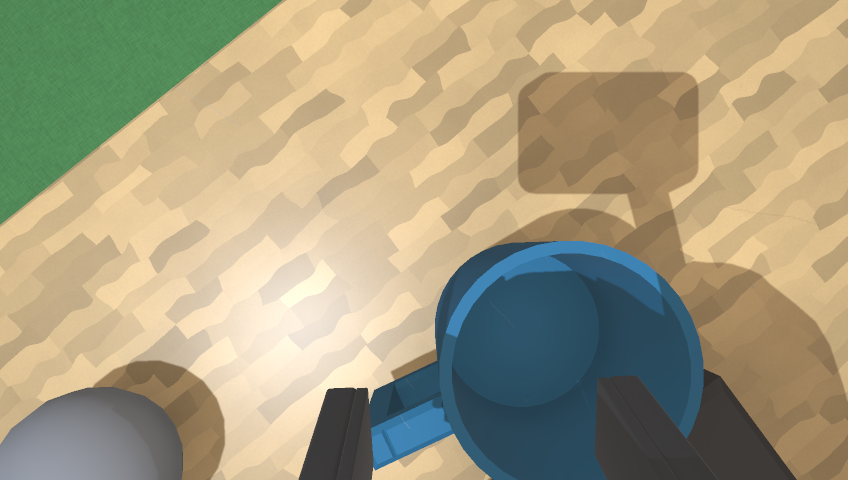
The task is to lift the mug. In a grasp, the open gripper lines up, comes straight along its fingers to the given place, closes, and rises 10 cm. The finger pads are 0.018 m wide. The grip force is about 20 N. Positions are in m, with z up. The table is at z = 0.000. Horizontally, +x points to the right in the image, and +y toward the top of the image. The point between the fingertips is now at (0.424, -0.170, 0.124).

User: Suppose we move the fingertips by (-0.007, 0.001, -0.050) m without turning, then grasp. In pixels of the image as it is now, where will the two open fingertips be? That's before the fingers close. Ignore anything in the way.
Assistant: (362, 366) and (518, 360)

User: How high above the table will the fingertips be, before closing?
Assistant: 0.074 m

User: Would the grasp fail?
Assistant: No.

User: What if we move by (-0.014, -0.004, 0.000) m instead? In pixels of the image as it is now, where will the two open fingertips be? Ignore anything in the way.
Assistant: (304, 447) and (528, 438)

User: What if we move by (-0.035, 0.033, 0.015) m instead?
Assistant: (166, 267) and (422, 256)

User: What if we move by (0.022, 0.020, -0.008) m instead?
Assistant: (474, 322) and (683, 313)

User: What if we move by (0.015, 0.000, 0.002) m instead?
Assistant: (442, 429) and (671, 419)

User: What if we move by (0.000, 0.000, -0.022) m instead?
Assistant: (380, 396) and (567, 388)

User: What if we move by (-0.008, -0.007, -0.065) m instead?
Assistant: (367, 381) and (509, 374)
